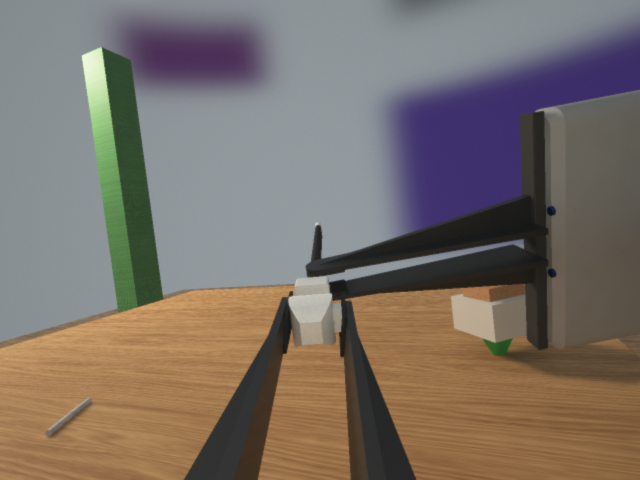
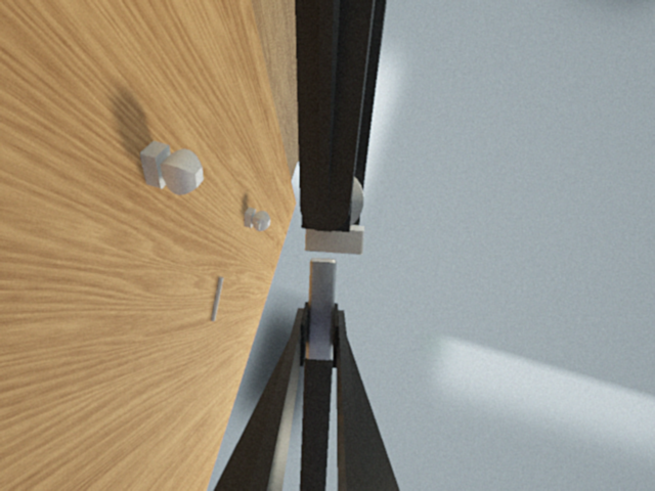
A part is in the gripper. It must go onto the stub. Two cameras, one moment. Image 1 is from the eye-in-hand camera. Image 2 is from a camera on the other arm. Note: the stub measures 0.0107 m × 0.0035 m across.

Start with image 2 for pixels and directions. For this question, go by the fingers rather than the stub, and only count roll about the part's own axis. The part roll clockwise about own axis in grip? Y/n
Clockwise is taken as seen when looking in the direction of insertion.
No
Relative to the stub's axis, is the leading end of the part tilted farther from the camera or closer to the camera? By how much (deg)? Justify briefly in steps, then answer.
If it were straight, the part would be seen about 79° from end-on
It's seen about 79° from end-on
Its rear end leans 79 - 79 = 0°
Final answer: 0 deg
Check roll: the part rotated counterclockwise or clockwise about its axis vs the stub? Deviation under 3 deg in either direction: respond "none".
Clockwise
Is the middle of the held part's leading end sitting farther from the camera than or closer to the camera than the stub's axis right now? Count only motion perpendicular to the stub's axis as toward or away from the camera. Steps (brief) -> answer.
Image 2: leading end at [334, 249], stub at [323, 258]
Image 1: leading end at [314, 299], stub at [312, 304]
Let g be the gap along the axis, d the offset away from image 2's camera, and s the offset to the right in image 2
s ≈ 4.2 mm
In image 2 it looks 3.8 mm out along the axis: 0.98 g + 0.22 d = 3.8
In image 1 it looks 0.8 mm across the axis (right is positive): -0.97 d - 0.26 s = 0.8
Solving: g = 4.3 mm, d = -2.0 mm
Final answer: Closer
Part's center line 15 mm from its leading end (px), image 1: [313, 315]
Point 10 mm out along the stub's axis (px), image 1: [311, 314]
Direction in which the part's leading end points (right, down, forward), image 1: [0.03, -0.27, 0.96]
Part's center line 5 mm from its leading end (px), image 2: [335, 236]
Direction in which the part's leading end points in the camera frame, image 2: [-0.05, 0.98, 0.18]
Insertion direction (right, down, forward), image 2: [-0.05, 0.98, 0.19]
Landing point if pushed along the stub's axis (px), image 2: [334, 260]
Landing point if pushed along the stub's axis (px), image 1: [314, 295]
